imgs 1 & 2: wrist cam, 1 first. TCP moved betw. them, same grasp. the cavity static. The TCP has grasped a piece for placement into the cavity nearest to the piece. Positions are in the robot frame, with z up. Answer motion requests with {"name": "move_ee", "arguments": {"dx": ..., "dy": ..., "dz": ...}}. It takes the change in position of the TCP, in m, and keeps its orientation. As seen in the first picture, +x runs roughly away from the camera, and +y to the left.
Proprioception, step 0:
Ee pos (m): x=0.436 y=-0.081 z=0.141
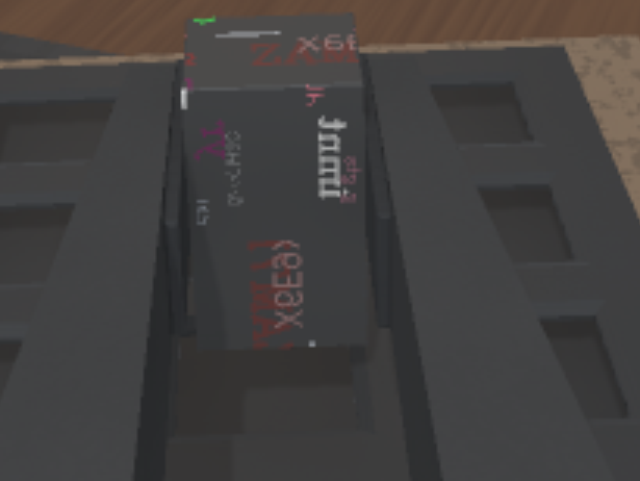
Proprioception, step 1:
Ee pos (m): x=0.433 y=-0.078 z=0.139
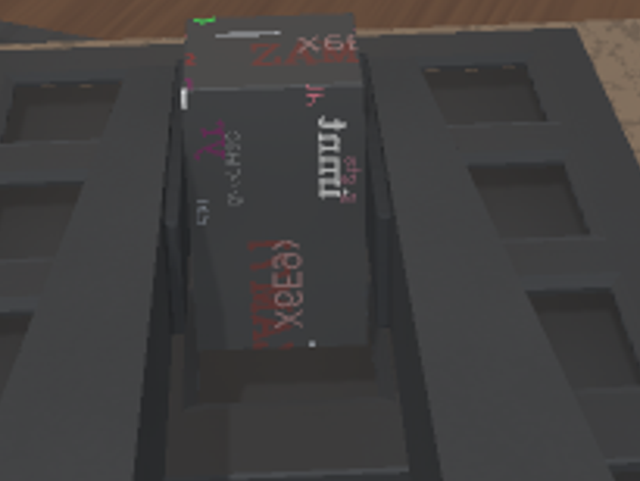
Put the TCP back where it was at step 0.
{"name": "move_ee", "arguments": {"dx": 0.003, "dy": -0.003, "dz": 0.002}}
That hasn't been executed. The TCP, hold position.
{"name": "move_ee", "arguments": {"dx": 0.000, "dy": 0.000, "dz": 0.000}}
